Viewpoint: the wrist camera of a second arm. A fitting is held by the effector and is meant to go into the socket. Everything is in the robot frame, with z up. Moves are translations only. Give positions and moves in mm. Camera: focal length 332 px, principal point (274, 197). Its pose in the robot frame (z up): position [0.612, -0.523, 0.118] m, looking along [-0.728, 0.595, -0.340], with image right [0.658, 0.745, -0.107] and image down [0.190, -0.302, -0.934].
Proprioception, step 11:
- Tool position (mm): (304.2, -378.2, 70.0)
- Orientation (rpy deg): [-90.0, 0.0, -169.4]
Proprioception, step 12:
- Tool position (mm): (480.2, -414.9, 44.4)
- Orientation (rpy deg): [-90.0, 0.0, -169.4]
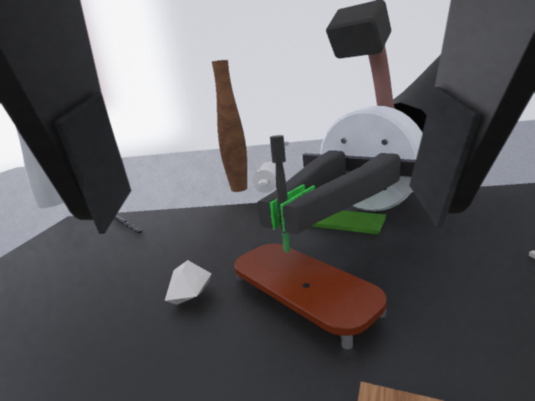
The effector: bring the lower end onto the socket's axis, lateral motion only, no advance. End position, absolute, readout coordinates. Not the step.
(503.9, -424.4, 44.4)

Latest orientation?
[-90.0, 0.0, -169.4]

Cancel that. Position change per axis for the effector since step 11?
(176.0, -36.7, -25.6)

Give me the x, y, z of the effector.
(480.2, -414.9, 44.4)
